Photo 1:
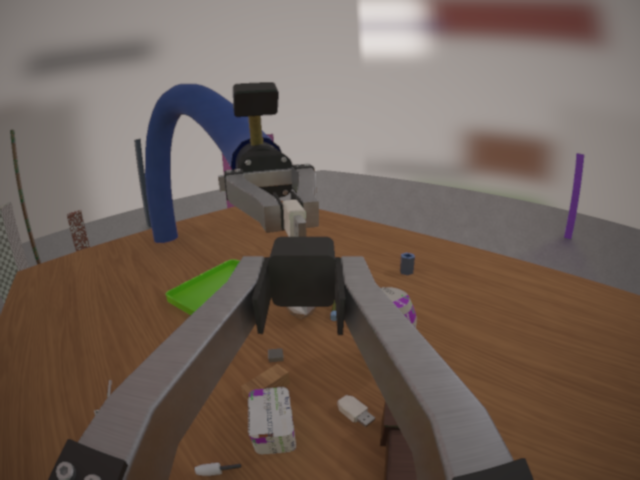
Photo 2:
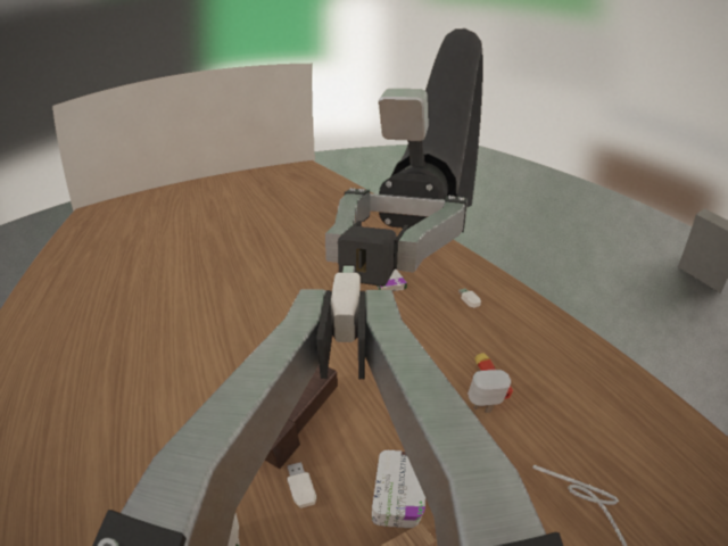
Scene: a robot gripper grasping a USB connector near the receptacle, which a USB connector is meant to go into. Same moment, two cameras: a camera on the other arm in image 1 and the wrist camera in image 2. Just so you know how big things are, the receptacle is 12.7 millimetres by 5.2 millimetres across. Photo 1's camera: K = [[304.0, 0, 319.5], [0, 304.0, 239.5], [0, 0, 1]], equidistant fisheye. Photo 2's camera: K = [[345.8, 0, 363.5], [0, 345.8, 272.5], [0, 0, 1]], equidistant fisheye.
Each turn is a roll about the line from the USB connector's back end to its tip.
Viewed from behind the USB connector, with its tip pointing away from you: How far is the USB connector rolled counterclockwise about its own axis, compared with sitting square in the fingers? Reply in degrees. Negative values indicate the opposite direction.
0
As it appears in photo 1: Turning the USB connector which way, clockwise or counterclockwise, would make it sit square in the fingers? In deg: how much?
0°
